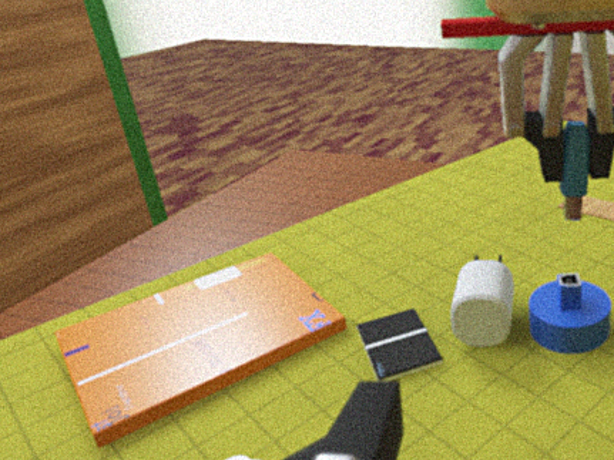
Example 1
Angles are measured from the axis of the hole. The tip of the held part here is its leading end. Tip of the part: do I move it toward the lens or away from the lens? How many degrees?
Away from the lens, 6°

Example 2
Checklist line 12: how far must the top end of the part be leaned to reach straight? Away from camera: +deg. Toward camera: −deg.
-6°

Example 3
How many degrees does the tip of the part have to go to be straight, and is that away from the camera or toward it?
6°, away from the camera

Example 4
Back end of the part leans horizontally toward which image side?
Right
